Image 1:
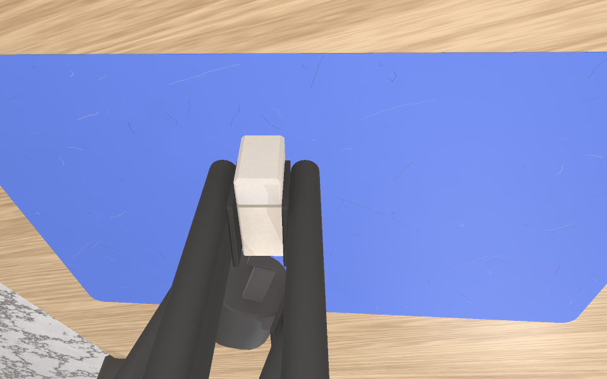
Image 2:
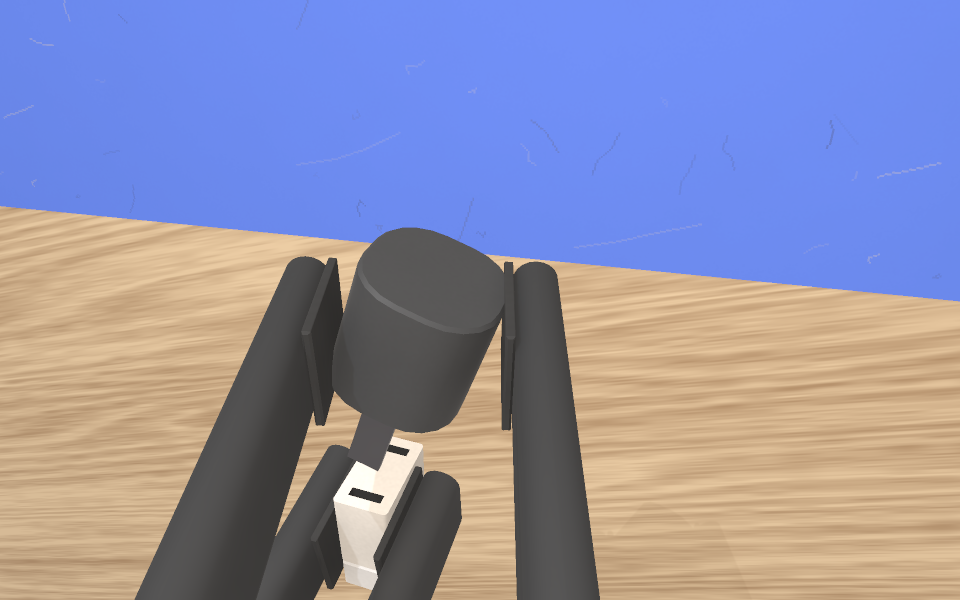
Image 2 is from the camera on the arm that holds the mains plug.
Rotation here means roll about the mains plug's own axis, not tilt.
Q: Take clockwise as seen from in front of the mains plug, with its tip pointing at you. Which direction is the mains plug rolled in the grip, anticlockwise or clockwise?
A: anticlockwise
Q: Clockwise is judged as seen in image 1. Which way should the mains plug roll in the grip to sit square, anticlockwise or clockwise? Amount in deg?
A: 17 degrees clockwise
